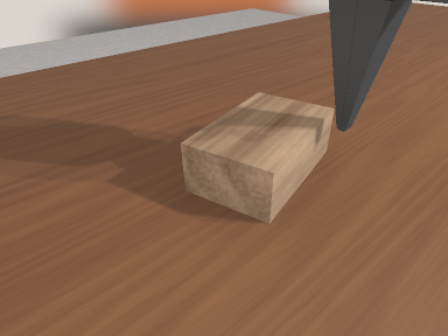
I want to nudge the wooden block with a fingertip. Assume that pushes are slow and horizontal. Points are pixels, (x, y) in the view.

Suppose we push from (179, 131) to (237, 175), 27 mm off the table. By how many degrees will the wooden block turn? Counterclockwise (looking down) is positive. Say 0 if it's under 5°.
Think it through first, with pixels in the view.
In the view, it goes mostly right.
The center of mass is at (263, 147). Projected to the push's height, it's at (263, 136).
The push's line passes below the center of mass.
Pushing right, below the center of mass, turns it counterclockwise.
Answer: 35
